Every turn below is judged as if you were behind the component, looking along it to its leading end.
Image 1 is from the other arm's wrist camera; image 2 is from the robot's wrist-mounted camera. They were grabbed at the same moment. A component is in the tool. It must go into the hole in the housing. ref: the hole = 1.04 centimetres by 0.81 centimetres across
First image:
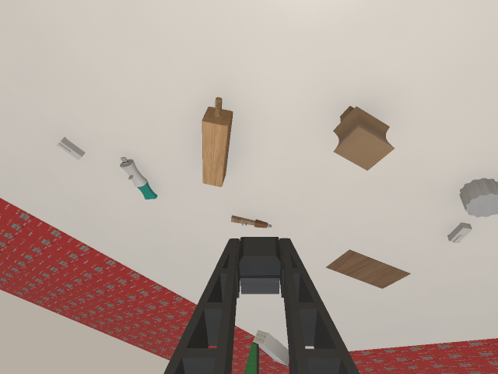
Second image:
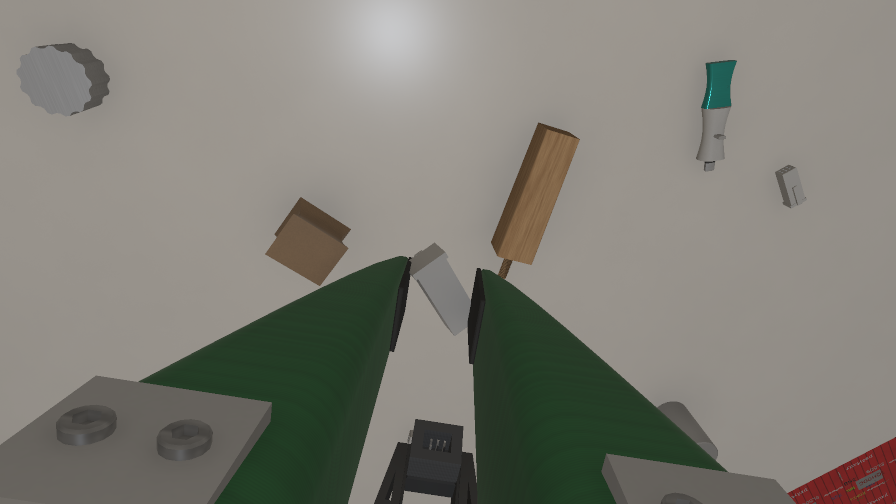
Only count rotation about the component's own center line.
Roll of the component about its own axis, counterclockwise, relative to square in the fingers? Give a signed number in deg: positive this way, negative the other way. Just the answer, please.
32
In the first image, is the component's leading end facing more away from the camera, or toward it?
toward
